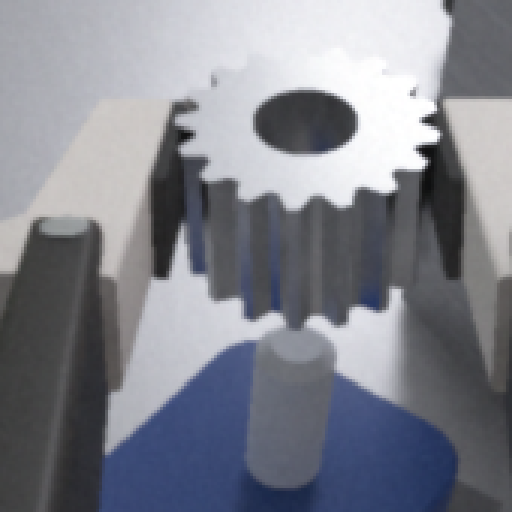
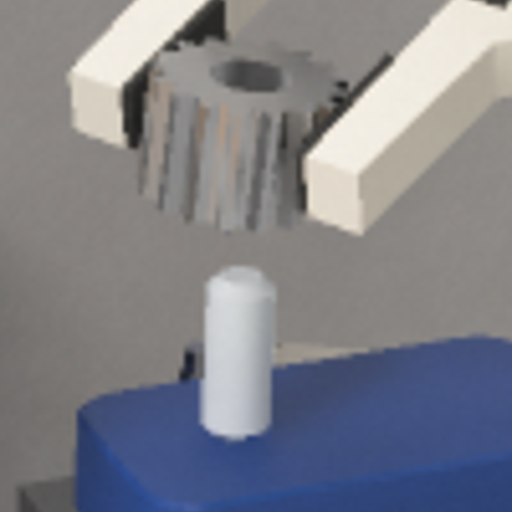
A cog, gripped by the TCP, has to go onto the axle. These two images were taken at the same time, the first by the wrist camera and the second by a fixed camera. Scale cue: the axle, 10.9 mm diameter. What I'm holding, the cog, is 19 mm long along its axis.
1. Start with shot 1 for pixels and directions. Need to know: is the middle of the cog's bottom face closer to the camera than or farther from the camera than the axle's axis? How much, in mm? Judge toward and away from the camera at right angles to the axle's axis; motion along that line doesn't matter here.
3.3 mm farther

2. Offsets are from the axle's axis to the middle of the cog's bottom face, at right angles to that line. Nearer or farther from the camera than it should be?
farther

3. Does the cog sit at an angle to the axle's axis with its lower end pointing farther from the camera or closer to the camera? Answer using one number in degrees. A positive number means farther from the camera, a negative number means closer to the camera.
1

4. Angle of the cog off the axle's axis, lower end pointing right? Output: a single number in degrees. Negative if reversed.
5

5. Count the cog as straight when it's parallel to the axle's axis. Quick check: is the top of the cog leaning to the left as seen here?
Yes.

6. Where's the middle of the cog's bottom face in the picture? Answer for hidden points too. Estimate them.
(306, 241)

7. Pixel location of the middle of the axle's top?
(297, 343)

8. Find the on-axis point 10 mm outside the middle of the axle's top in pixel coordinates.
(304, 291)

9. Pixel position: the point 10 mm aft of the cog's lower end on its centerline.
(306, 182)

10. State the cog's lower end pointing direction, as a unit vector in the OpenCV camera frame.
[0.00, 0.86, 0.51]

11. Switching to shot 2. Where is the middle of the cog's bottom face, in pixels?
(235, 190)

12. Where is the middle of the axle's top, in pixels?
(241, 275)

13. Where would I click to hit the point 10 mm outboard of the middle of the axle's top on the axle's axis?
(244, 216)

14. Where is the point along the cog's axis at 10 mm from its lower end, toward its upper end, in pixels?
(242, 132)

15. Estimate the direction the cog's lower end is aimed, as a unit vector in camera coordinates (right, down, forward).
[-0.13, 0.94, 0.32]

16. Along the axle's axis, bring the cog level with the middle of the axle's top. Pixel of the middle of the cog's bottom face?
(231, 282)

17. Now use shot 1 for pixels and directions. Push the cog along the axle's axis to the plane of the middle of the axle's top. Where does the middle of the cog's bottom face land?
(296, 325)

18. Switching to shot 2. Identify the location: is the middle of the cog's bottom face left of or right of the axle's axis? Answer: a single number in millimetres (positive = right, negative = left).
-1.6
